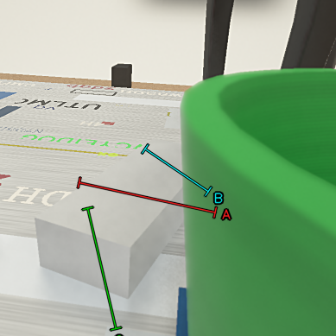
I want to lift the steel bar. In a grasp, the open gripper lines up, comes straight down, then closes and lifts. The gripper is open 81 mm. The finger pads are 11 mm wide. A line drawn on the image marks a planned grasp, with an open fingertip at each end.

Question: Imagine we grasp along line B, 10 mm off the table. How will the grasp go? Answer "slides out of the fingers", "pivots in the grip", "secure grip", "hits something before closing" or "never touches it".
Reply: slides out of the fingers
